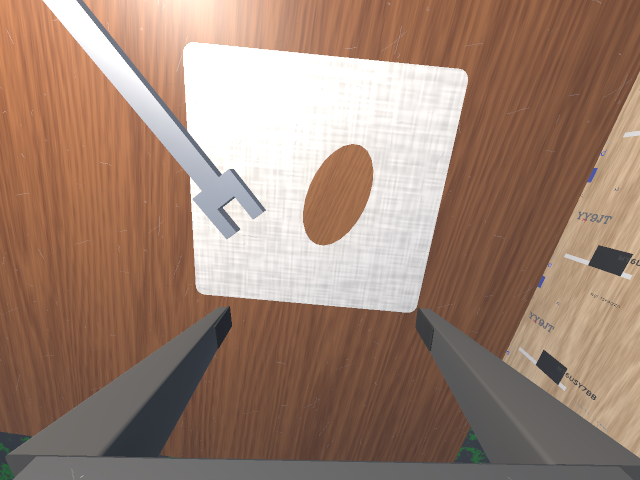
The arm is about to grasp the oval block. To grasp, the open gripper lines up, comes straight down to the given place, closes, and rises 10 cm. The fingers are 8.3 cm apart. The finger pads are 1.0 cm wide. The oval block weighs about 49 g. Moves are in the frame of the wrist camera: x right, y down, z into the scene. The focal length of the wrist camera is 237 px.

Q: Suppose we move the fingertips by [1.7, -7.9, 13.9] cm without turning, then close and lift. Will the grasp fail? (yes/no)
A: no

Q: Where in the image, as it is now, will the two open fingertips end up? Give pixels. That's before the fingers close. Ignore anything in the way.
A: [297, 196] and [377, 196]

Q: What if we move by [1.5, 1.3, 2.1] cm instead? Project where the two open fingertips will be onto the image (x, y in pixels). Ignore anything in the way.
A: [274, 326] and [428, 328]

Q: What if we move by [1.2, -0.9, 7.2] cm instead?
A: [282, 273] and [393, 274]

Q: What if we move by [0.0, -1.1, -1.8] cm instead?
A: [212, 302] and [435, 304]

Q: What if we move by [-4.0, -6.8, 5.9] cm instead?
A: [206, 191] and [324, 191]
